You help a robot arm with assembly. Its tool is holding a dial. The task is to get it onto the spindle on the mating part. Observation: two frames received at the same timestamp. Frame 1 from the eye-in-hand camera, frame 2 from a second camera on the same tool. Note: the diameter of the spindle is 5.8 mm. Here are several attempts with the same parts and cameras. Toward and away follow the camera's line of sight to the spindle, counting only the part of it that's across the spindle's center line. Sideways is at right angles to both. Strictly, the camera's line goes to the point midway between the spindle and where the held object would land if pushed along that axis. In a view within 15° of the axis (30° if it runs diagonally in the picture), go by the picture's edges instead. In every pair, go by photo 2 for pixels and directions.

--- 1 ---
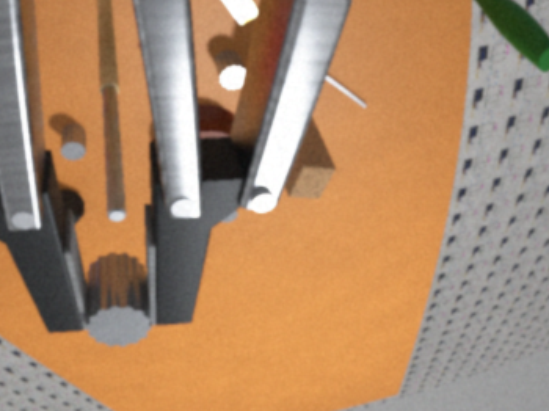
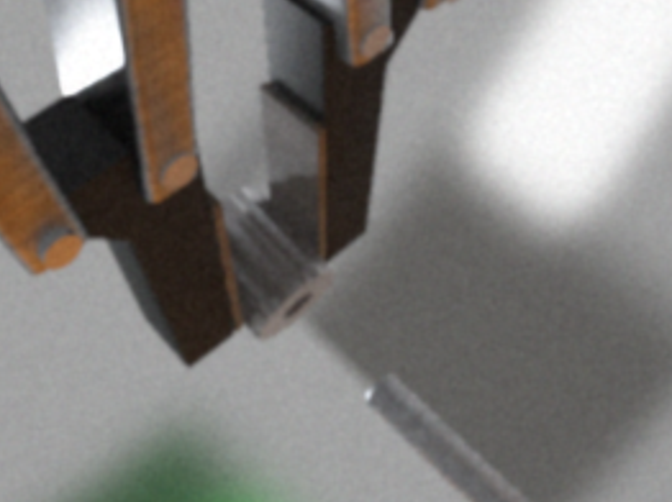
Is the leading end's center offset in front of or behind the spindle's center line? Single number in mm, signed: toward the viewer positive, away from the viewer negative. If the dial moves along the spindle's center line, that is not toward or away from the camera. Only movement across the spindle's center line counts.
-2.0
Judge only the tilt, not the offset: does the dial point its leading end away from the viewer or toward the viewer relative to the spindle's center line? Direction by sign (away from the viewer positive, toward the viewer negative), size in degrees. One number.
11
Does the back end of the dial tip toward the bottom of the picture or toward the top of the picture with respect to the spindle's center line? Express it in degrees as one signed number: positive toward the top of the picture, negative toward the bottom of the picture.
3
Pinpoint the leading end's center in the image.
(297, 305)
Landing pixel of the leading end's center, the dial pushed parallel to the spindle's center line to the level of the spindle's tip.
(382, 387)

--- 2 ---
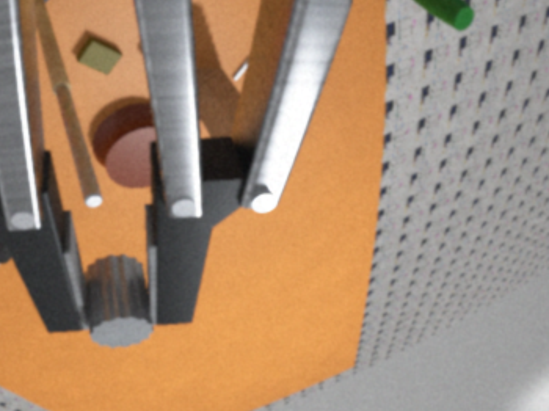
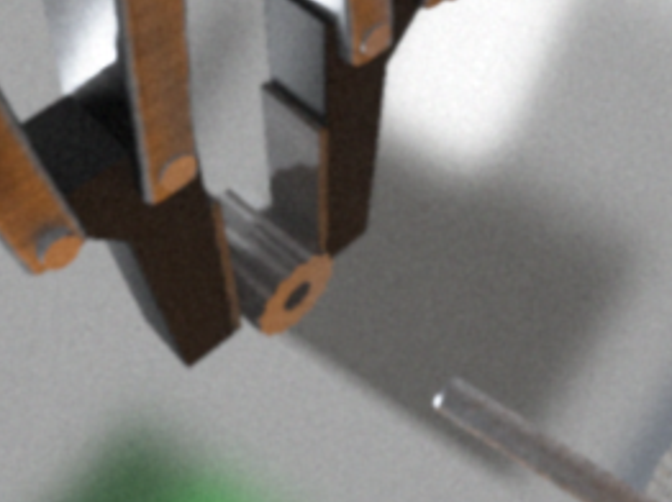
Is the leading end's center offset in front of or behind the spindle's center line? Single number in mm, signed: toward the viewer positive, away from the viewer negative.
0.0
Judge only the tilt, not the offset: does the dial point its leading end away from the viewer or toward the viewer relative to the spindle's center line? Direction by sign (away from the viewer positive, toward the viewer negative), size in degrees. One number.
-3
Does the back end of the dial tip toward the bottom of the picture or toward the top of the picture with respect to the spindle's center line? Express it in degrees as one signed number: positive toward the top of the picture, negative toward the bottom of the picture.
7
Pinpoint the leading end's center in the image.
(297, 296)
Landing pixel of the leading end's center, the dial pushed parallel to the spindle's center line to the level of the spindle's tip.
(443, 390)

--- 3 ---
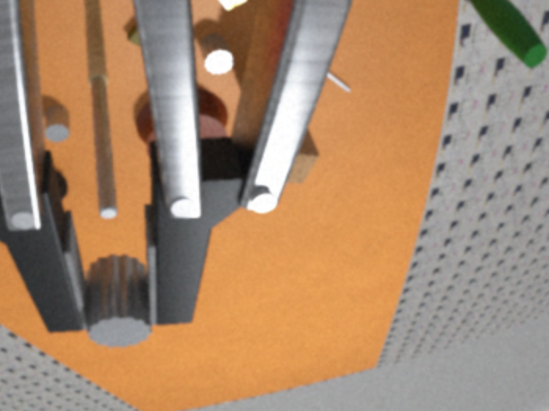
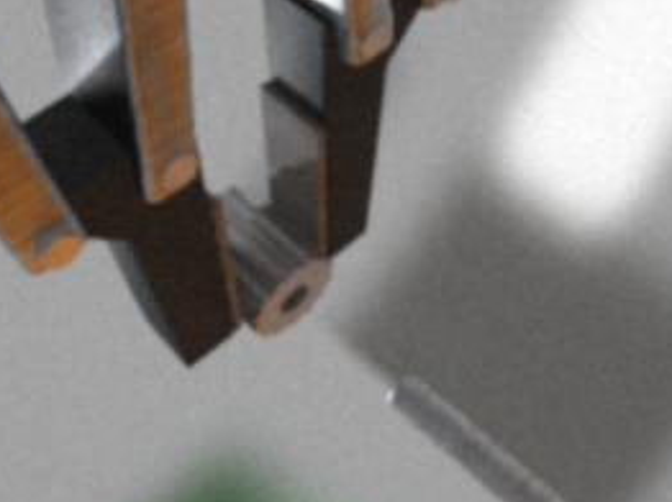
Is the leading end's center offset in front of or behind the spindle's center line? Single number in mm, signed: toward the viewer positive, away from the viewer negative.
2.6
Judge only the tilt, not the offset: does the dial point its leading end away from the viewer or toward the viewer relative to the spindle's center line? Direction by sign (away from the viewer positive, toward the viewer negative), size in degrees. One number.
5
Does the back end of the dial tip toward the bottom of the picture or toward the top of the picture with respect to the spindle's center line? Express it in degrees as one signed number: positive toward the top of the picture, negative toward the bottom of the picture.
3
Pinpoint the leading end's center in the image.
(294, 299)
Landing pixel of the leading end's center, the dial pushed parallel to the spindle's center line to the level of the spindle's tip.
(394, 385)

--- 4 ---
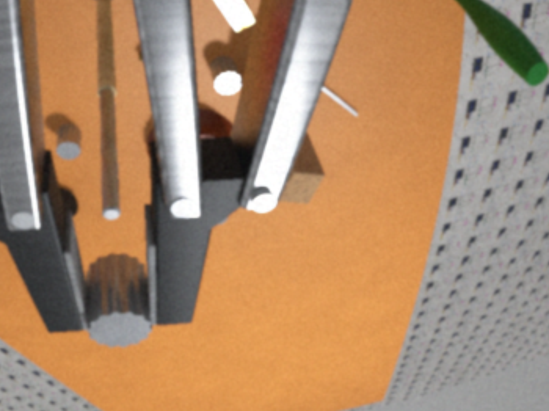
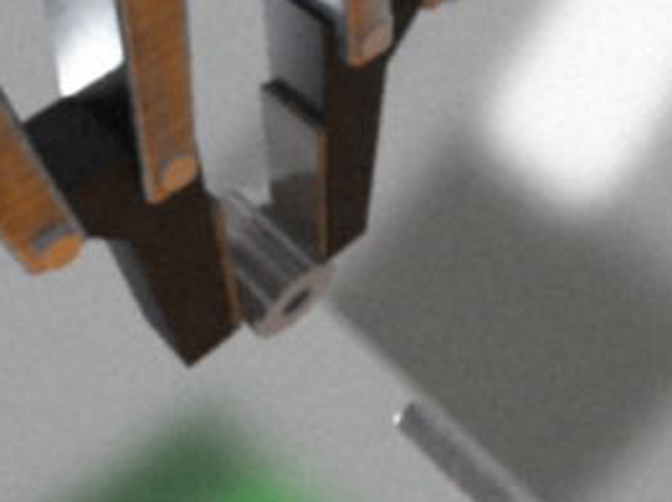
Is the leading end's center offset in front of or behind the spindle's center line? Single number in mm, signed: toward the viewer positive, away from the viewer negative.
3.7
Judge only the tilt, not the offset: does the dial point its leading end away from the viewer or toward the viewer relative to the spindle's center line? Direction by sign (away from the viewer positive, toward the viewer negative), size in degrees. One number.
6
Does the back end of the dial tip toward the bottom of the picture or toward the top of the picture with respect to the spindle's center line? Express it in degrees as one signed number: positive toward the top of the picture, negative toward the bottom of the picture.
0
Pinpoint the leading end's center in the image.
(296, 301)
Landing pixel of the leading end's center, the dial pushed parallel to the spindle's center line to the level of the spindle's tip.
(403, 405)
